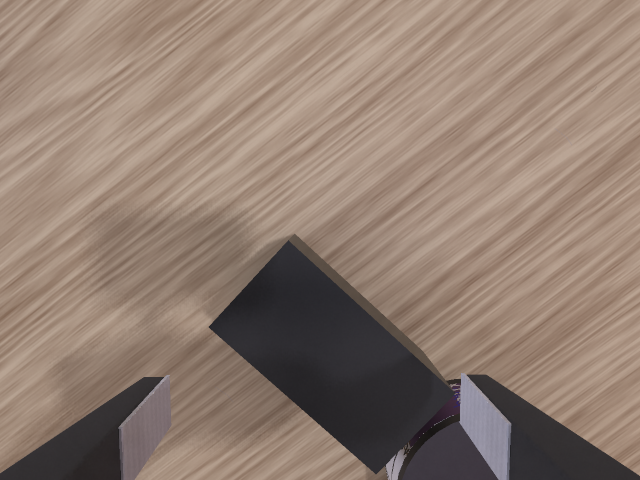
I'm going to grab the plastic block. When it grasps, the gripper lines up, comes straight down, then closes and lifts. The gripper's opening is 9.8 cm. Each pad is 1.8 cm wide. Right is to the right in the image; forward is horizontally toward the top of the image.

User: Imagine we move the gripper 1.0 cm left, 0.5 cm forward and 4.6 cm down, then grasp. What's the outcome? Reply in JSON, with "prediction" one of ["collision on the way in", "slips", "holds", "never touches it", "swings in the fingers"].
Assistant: {"prediction": "collision on the way in"}

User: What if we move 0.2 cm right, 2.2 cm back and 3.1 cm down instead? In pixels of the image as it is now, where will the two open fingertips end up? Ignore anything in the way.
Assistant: [206, 412] and [435, 410]

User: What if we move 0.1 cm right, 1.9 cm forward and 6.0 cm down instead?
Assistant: [219, 301] and [414, 300]

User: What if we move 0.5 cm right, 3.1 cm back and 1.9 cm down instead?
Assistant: [204, 449] and [450, 446]

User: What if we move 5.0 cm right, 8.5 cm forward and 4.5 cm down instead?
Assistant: [318, 164] and [536, 164]
